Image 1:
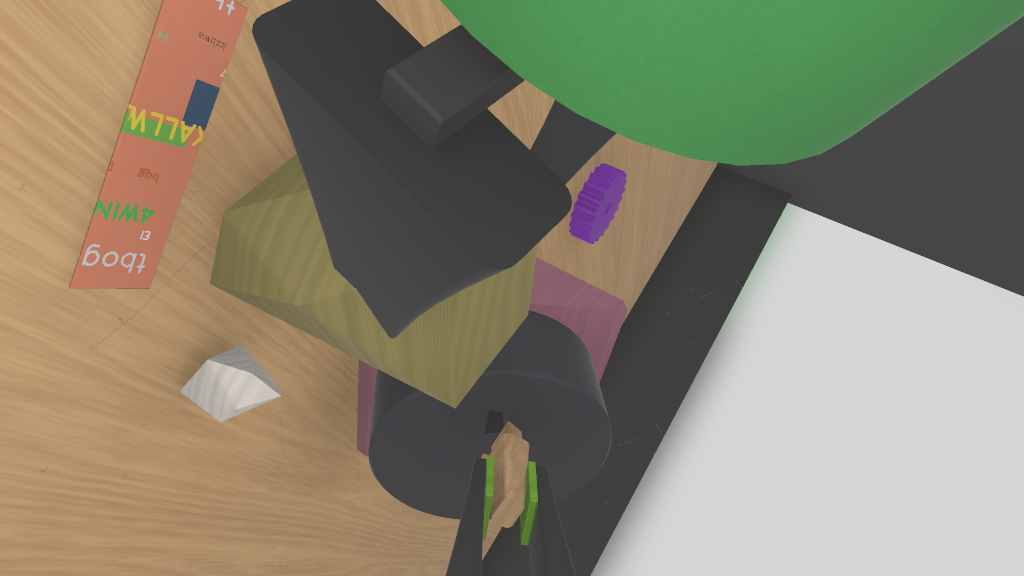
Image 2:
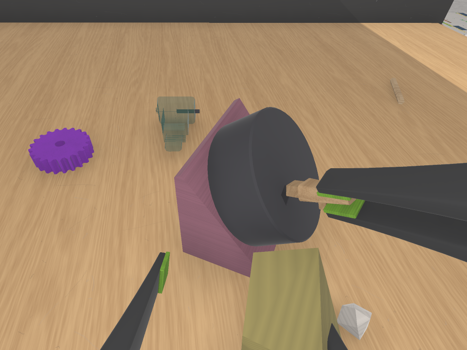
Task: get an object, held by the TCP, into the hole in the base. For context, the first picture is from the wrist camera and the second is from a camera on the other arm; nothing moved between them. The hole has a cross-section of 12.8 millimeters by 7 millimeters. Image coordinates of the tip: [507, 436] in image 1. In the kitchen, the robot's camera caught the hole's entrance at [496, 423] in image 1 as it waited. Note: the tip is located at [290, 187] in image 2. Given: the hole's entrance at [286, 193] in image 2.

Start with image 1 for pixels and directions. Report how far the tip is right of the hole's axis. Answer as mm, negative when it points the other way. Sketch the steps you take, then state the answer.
Tip at [507, 436], hole at [496, 423]
Gap along the axis ≈ 4.8 mm
Pushed straight in, it lands at [506, 424]
Its miss has a component of 9.1 px right
Scale that way ≈ 2.96 px/mm
Offset = 9.1 / 2.96 = 3.1 mm
Answer: 3.1

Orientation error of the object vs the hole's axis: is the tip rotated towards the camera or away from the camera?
away

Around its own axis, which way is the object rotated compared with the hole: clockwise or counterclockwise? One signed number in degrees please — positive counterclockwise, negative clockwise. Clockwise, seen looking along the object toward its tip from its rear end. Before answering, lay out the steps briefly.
Across its tip, its midline runs from [500, 432] to [514, 439]
Matched to the hole, that would run from [499, 435] to [515, 437]
So it's rolled about 21° clockwise
Answer: -21

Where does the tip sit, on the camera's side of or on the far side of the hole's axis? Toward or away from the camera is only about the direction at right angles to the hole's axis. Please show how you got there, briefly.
Image 1: tip at [507, 436], hole at [496, 423]
Image 2: tip at [290, 187], hole at [286, 193]
Let g be the gap along the axis, d the offset away from image 1's camera, and s the offset to the right in image 1
s ≈ 3.1 mm
In image 1 it looks 4.7 mm out along the axis: 0.79 g + 0.62 d - 0.01 s = 4.7
In image 2 it looks -3.1 mm across the axis (down is positive): -0.78 d - 0.63 s = -3.1
Solving: g = 4.8 mm, d = 1.5 mm
Answer: far side

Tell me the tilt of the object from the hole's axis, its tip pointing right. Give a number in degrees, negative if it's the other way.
4

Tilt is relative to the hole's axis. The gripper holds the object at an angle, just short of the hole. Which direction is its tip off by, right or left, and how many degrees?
Right, 4 degrees

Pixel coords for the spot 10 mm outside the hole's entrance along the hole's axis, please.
[499, 447]

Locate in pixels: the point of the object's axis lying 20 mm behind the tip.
[507, 475]

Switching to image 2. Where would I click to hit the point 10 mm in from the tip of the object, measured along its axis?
[305, 189]

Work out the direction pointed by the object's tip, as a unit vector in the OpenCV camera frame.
[-0.69, -0.09, 0.72]

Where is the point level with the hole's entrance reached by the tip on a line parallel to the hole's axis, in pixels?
[283, 188]
